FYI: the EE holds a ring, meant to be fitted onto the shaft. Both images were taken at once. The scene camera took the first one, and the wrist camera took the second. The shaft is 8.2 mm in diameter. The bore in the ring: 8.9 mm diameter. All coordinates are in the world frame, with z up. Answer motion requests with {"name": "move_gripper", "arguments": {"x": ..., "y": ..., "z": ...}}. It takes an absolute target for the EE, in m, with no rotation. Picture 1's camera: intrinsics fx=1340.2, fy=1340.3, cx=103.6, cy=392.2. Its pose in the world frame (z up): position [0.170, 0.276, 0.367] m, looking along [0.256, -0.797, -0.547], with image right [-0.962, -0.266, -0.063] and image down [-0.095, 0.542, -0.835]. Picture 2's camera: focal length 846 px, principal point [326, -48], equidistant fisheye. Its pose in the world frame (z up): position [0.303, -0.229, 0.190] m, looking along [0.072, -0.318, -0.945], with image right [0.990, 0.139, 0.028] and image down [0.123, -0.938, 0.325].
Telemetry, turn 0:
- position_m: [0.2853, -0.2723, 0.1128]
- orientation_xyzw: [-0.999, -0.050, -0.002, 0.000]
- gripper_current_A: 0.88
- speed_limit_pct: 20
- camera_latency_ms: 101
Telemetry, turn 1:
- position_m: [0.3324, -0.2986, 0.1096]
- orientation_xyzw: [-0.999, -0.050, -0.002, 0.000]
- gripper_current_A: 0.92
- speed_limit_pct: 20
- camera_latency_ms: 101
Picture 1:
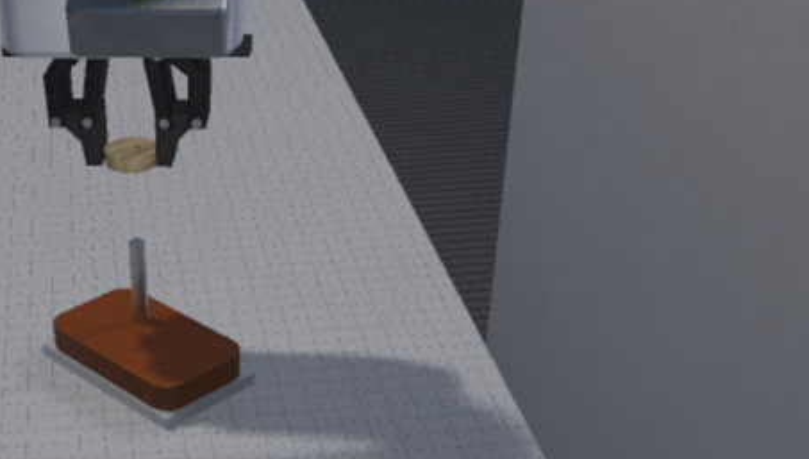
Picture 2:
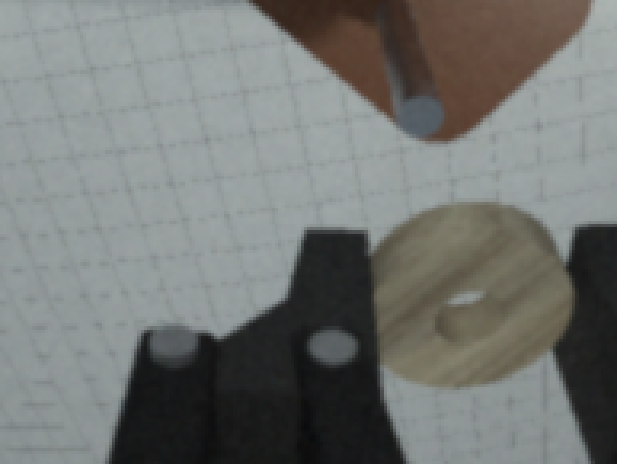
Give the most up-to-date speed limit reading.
20%
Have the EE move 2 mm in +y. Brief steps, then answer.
Now at [0.3324, -0.2986, 0.1096]
Move by [0.0000, 0.0020, 0.0000]
x: 0.3324 + 0.0000 = 0.3324
y: -0.2986 + 0.0020 = -0.2966
z: 0.1096 + 0.0000 = 0.1096
So: {"name": "move_gripper", "arguments": {"x": 0.3324, "y": -0.2966, "z": 0.1096}}
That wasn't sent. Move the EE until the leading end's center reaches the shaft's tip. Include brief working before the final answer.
Now at [0.3324, -0.2986, 0.1096]
Move by [-0.0001, 0.0002, -0.0422]
x: 0.3324 - 0.0001 = 0.3323
y: -0.2986 + 0.0002 = -0.2984
z: 0.1096 - 0.0422 = 0.0674
So: {"name": "move_gripper", "arguments": {"x": 0.3323, "y": -0.2984, "z": 0.0674}}
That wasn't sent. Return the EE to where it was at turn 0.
{"name": "move_gripper", "arguments": {"x": 0.2853, "y": -0.2723, "z": 0.1128}}
